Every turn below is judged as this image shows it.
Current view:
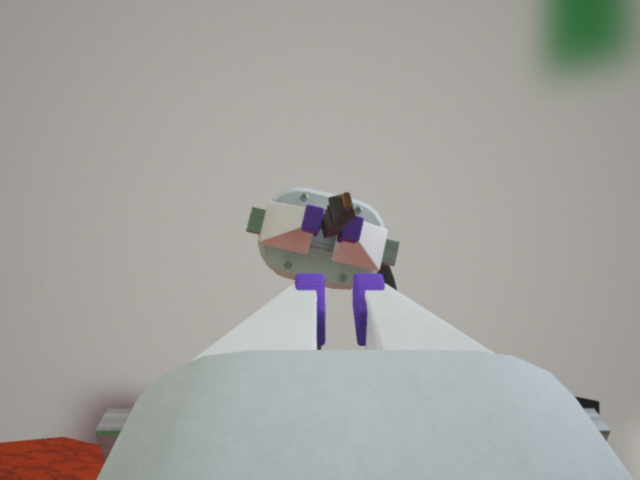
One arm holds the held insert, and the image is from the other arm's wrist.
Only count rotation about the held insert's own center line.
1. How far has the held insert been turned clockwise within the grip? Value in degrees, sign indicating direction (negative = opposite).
-27
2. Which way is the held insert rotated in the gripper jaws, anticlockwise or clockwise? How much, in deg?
Anticlockwise, 27°
